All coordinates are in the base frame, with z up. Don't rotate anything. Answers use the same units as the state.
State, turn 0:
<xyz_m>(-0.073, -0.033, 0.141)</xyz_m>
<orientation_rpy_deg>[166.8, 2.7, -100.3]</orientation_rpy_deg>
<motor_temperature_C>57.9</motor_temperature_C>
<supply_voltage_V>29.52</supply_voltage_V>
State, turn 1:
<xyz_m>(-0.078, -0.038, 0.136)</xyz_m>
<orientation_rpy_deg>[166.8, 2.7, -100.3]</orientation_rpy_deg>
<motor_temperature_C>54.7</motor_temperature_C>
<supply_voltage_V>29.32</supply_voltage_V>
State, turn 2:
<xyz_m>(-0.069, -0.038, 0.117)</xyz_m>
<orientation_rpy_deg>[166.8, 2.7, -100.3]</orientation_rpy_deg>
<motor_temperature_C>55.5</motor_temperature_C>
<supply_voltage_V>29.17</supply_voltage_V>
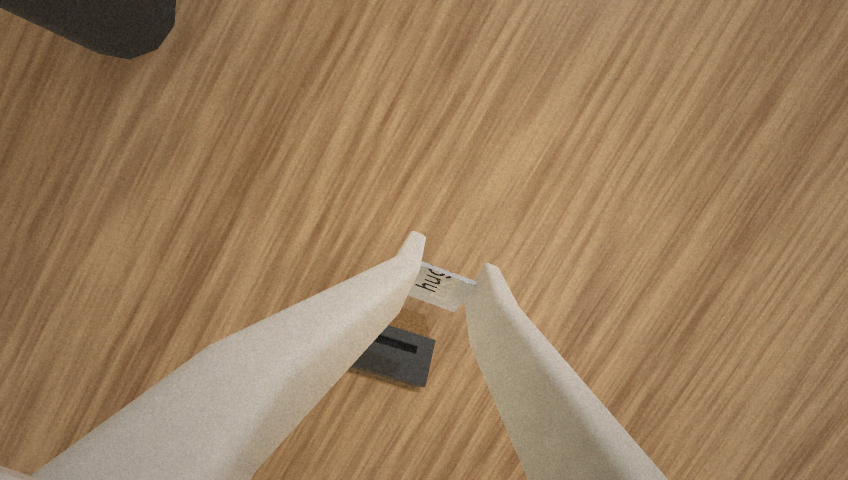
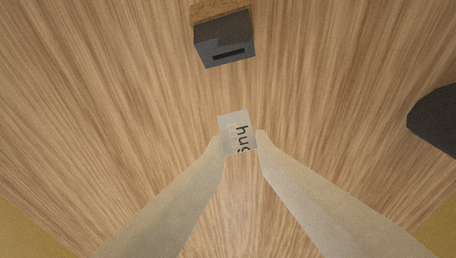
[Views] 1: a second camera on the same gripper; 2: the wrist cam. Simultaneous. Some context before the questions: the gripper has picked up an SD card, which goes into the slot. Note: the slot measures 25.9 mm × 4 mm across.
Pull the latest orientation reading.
[166.8, 2.7, -100.3]
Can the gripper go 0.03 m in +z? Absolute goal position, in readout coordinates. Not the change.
(-0.069, -0.038, 0.147)
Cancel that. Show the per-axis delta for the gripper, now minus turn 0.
(0.004, -0.005, -0.024)
